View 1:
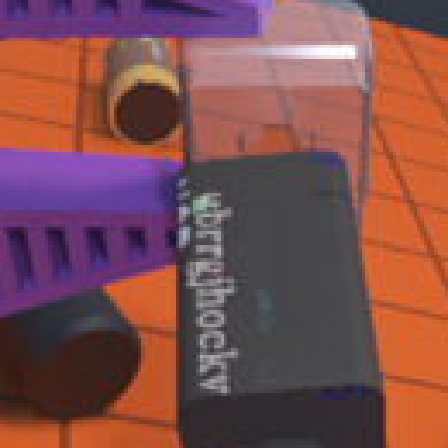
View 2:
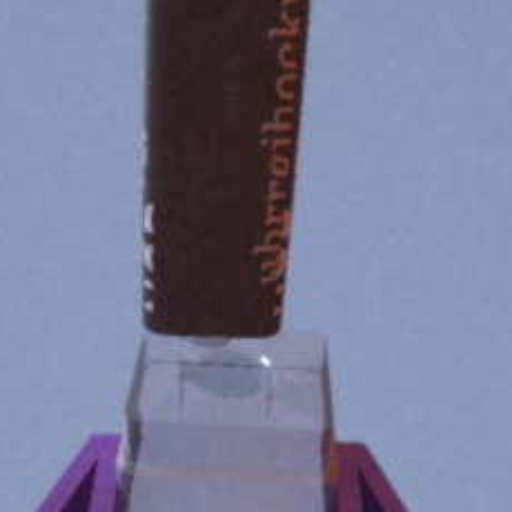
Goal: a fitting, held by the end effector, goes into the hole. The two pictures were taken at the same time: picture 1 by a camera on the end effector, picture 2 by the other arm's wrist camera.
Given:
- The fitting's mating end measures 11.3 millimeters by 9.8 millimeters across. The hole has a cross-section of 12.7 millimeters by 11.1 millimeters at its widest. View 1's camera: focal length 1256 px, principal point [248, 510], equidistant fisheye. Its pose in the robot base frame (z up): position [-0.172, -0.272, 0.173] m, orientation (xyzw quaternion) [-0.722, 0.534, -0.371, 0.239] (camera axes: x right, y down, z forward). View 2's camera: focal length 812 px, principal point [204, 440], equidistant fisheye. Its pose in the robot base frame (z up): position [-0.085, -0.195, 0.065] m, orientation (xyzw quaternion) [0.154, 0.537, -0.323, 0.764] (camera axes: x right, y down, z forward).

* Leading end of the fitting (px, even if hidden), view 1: [262, 179]
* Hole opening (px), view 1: [277, 170]
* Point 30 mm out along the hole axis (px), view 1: [281, 307]
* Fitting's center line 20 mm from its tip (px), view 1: [270, 274]
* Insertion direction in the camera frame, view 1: [0.00, -0.76, 0.65]
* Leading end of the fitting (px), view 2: [209, 337]
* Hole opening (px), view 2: [232, 371]
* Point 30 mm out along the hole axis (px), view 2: [239, 169]
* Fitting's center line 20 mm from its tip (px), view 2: [216, 196]
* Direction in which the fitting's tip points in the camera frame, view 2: [-0.04, 0.79, 0.61]
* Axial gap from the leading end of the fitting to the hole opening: 6.9 mm
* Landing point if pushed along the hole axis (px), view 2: [208, 379]
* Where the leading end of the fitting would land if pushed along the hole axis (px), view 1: [262, 151]

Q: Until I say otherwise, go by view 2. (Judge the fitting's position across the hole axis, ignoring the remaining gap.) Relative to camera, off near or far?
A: Near

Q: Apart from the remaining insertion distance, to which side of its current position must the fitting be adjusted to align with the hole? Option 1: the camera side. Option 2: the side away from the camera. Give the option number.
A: 2

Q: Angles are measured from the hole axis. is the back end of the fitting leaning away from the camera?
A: yes

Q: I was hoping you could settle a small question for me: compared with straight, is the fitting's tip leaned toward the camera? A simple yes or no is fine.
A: Yes

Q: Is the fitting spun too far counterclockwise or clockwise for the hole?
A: Counterclockwise

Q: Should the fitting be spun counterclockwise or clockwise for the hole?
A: Clockwise

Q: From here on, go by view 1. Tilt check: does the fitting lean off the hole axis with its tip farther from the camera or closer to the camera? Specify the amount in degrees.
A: 1° closer

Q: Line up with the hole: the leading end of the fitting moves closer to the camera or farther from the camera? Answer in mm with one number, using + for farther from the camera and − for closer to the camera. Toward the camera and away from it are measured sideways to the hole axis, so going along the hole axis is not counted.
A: +3.2

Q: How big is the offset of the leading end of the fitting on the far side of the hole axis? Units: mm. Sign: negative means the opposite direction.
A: -3.2
